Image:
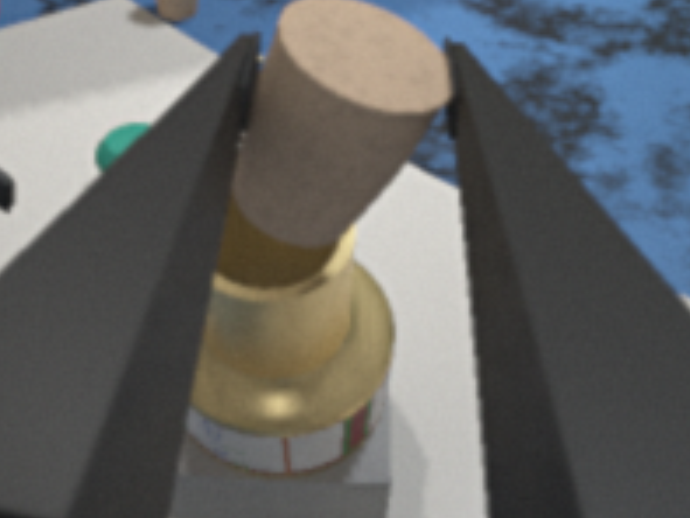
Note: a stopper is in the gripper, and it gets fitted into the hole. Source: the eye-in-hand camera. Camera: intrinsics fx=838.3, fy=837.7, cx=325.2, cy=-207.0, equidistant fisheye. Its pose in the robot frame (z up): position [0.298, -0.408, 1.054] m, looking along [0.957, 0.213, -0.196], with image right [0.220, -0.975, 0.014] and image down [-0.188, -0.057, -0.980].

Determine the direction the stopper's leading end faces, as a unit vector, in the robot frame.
[0.01, 0.35, -0.94]
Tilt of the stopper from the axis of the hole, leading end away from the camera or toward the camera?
toward
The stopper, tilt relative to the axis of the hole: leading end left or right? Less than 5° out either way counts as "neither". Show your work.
Leading end at (293, 198)
30 mm back along its center line: (349, 87)
If it were straight, that would be at (291, 96)
The difference has a component of 60.6 px right
At about 5.72 px/mm, that's 60.6 / 5.72 = 10.6 mm
Its tail end leans asin(10.6 / 30) = 21° that way, so its leading end points left
=> left
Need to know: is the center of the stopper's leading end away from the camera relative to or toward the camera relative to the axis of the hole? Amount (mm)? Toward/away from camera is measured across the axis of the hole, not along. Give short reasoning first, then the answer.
Leading end at (293, 198), hole at (267, 228)
Gap along the axis ≈ 16.8 mm
Pushed straight in, it lands at (295, 244)
Its miss has a component of 17.2 px toward the camera
Scale that way ≈ 3.75 px/mm
Offset = 17.2 / 3.75 = 4.6 mm
=> toward, 4.6 mm
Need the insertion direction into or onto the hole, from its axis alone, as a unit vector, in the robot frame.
[0.24, 0.05, -0.97]
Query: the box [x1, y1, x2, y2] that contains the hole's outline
[193, 172, 341, 289]
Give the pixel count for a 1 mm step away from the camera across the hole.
3.7
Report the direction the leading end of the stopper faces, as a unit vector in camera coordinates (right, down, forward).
[-0.35, 0.90, 0.27]
